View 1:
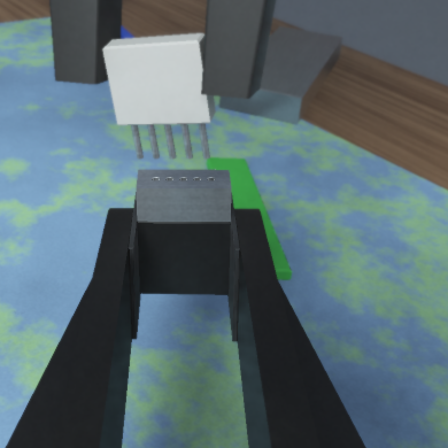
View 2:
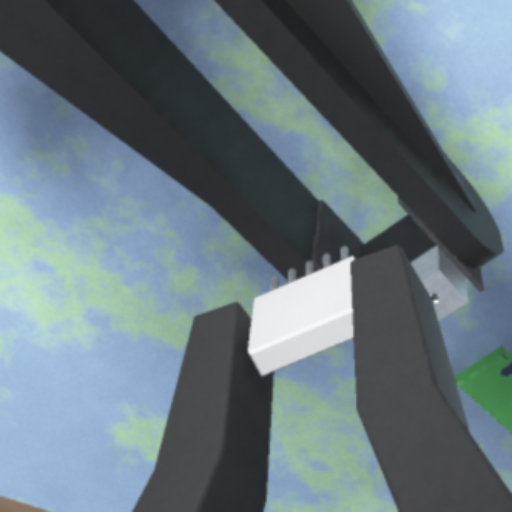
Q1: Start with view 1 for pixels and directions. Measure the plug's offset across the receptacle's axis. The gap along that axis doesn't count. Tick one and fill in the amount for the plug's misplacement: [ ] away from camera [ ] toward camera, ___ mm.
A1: Toward camera, 22.5 mm

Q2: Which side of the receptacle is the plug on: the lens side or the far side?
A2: the lens side

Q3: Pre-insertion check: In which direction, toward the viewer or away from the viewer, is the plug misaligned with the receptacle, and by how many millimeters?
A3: Toward the viewer, 22.5 mm

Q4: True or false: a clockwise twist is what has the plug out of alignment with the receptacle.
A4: True

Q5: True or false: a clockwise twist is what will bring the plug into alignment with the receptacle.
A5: False

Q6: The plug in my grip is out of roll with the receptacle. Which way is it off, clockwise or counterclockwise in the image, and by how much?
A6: Clockwise, by 15°.

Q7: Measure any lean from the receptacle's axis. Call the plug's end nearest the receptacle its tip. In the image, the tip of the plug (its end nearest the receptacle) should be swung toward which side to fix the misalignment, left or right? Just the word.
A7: left

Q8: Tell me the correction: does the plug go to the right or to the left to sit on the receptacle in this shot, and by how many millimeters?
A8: To the right, 1.7 millimeters

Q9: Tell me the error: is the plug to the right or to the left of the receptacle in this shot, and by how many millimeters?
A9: To the left, 1.7 millimeters
